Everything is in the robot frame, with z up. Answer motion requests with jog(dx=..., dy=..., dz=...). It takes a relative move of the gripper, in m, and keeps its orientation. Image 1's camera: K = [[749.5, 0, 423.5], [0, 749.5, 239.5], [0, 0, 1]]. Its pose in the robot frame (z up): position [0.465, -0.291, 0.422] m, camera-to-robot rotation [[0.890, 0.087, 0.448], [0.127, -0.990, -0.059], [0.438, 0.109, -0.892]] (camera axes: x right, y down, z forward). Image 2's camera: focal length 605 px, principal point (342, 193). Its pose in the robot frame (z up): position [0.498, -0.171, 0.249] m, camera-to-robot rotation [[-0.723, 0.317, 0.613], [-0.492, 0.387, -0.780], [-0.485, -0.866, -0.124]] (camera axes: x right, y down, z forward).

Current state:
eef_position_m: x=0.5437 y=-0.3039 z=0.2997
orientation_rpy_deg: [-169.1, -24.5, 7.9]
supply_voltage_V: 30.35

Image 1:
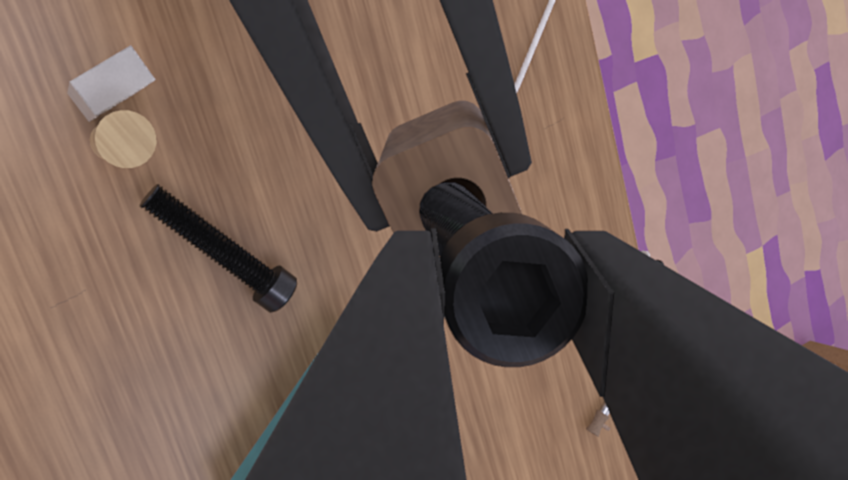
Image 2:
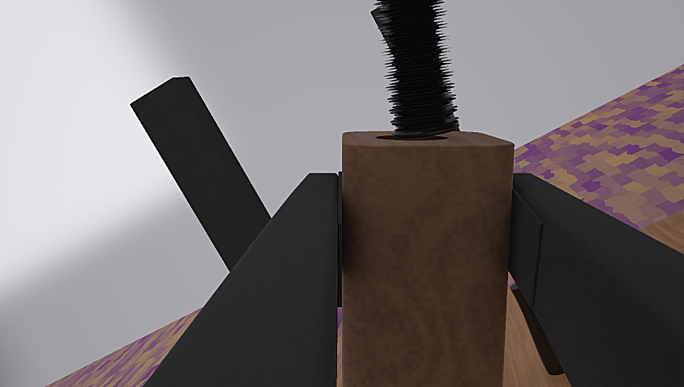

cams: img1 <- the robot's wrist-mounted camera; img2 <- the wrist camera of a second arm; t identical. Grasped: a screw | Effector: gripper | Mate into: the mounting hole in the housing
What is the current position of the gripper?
x=0.5437 y=-0.3039 z=0.2997
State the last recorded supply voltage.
30.35 V
